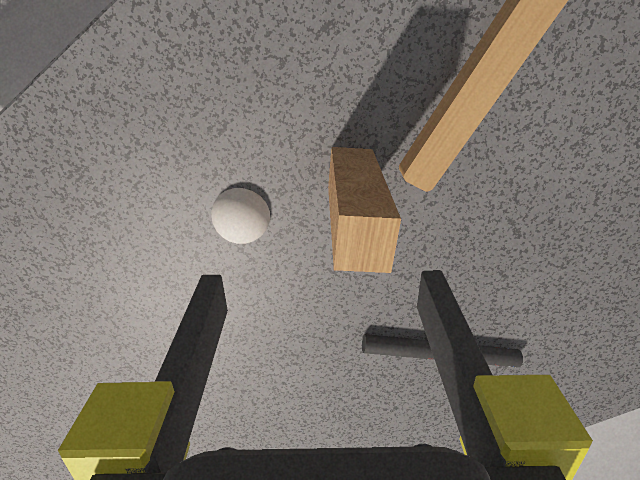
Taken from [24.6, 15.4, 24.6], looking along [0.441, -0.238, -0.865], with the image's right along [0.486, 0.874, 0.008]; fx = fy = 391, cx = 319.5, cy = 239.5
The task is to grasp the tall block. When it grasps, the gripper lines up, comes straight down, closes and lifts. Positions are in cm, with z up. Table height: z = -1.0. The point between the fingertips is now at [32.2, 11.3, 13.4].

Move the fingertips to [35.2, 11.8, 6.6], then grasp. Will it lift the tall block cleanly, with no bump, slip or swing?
Yes.

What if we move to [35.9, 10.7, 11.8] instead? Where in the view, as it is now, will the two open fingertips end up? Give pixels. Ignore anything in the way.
[270, 334] and [427, 331]

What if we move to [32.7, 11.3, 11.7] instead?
[242, 275] and [413, 272]

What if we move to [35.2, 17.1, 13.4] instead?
[408, 287] and [601, 283]

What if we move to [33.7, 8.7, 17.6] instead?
[155, 450] and [387, 445]
